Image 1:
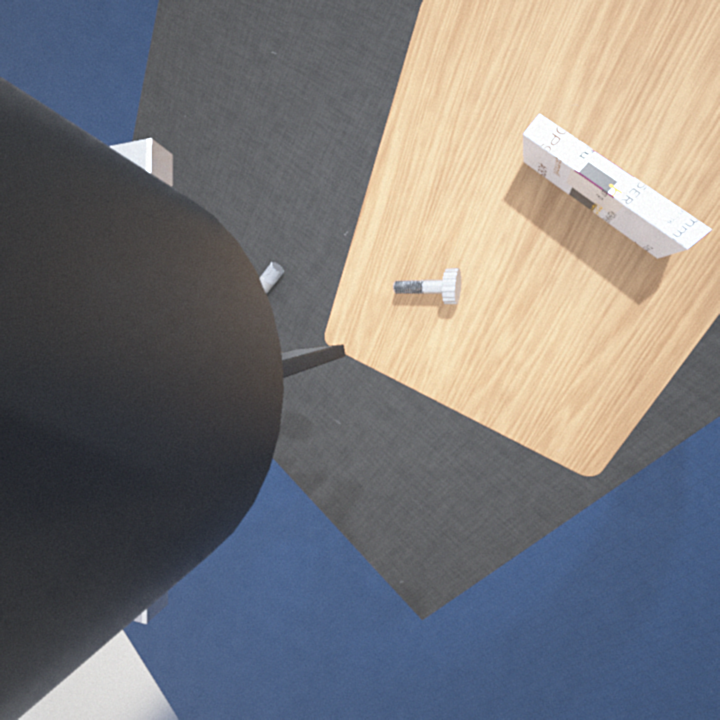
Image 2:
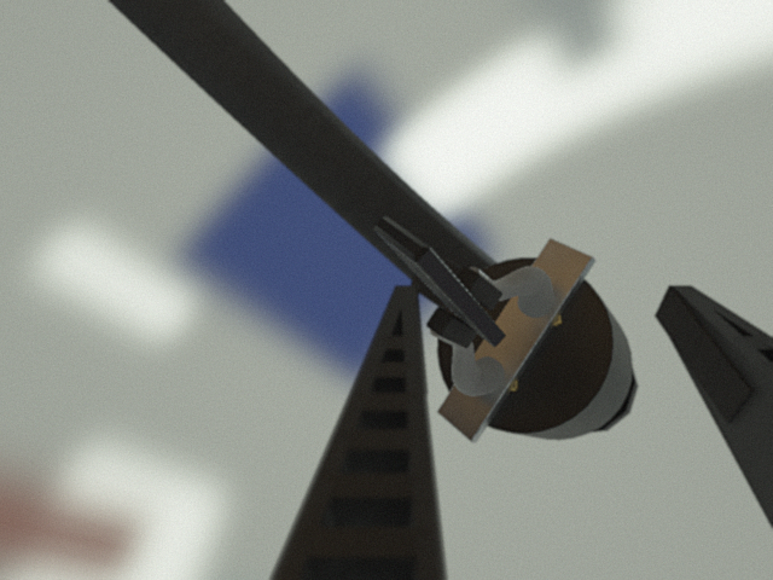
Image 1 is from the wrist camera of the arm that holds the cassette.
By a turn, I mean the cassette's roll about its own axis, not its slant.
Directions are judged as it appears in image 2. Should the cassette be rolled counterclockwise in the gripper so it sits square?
yes

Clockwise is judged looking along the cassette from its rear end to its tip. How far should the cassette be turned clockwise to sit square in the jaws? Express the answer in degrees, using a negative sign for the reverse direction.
5

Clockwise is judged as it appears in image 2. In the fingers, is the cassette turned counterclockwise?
no

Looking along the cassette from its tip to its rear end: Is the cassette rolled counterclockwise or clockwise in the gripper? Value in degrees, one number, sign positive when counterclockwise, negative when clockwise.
-5
